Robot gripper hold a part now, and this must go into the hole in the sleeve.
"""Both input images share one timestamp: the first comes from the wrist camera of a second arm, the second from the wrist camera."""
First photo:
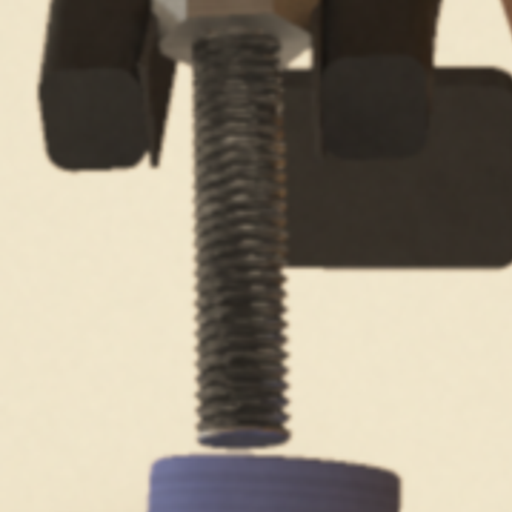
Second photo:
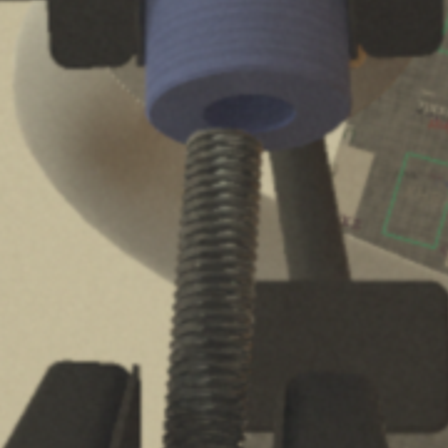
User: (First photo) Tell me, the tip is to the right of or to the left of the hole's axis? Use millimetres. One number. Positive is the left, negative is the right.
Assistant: 2.8

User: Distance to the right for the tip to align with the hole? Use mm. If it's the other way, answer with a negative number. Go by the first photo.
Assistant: 2.8

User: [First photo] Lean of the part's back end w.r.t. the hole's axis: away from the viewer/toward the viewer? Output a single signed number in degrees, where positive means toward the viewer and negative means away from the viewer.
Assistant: -3.5

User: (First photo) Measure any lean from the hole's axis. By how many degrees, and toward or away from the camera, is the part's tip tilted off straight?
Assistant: 3.5 degrees, toward the camera.

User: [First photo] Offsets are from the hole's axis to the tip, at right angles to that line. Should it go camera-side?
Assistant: No.

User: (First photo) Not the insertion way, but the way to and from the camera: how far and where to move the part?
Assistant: 3.0 mm farther from the camera

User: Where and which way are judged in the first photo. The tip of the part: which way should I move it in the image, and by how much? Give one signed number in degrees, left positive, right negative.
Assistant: 4.5°

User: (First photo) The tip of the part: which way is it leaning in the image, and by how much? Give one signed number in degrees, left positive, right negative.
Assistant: -4.5°
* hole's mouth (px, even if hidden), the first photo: [276, 468]
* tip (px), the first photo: [243, 442]
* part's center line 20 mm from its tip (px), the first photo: [239, 204]
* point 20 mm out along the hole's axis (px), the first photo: [289, 230]
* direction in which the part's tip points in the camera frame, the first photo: [0.03, 0.96, -0.29]
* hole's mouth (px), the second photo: [249, 114]
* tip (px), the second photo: [225, 142]
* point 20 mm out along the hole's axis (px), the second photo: [254, 307]
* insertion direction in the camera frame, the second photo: [-0.03, -0.91, 0.41]
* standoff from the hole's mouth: 1.6 mm
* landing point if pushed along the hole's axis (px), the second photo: [225, 128]
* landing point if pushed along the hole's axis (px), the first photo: [242, 462]

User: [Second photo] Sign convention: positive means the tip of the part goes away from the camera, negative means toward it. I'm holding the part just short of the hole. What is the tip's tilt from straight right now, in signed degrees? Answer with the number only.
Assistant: 2.9

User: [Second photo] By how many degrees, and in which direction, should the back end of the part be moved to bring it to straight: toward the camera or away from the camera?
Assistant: 2.9°, away from the camera
